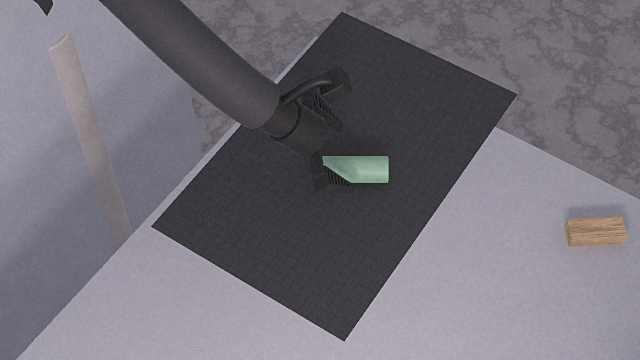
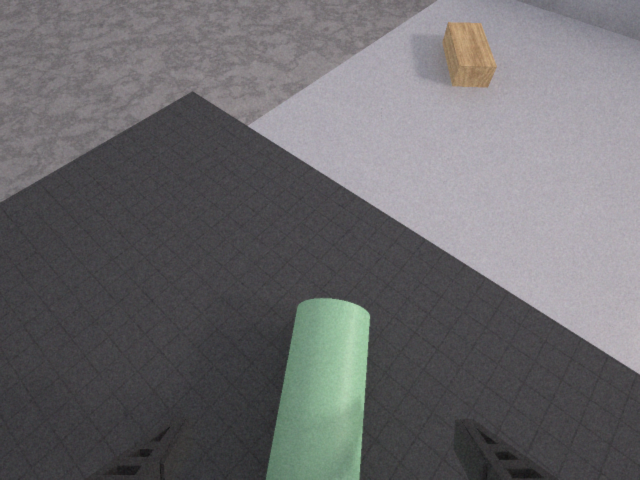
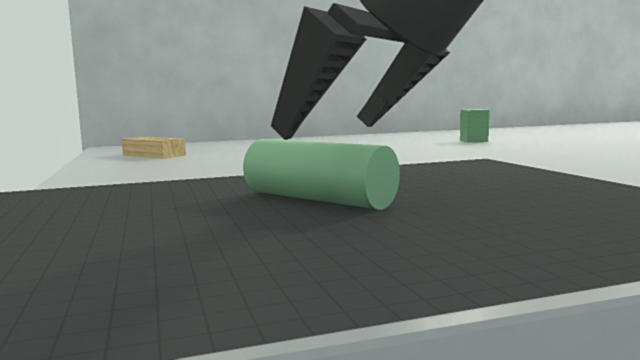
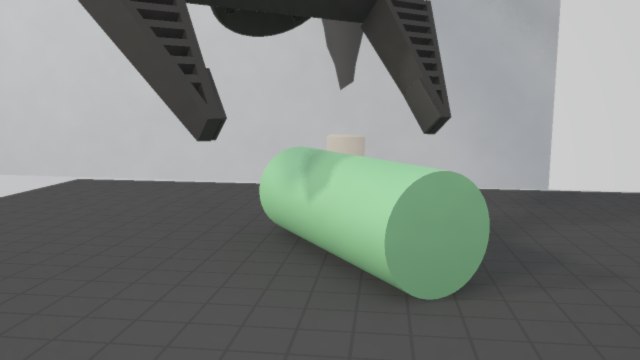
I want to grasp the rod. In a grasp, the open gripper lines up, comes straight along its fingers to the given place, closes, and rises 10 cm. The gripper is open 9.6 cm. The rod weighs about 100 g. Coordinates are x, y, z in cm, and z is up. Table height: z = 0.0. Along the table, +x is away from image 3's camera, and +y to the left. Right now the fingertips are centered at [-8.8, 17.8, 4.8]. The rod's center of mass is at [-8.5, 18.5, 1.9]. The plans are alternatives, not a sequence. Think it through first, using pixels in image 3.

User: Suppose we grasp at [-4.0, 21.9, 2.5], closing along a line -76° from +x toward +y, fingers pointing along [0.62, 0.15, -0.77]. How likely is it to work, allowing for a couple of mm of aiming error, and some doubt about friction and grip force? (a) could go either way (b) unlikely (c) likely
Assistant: Open fingertips: [205, 158] and [334, 151]
Their height above the table: 2.5 cm
Way in: clear.
The fingers overlap it by 2.2 cm from their tips.
They meet a corner or a slope.
That's too steep for friction to hold.
Answer: b

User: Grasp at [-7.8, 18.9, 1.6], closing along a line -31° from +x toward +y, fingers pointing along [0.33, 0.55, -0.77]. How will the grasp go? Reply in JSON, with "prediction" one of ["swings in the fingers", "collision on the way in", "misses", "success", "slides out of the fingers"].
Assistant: Open fingertips: [268, 186] and [346, 165]
Their height above the table: 1.6 cm
Way in: clear.
The fingers overlap it by 3.4 cm from their tips.
Width at the pads: 4.0 cm
Once gripped, the pads press on it about 5° from head-on.
Weight: about 100 g
Center of mass: [317, 171]
The pads can hold that.
Answer: {"prediction": "success"}
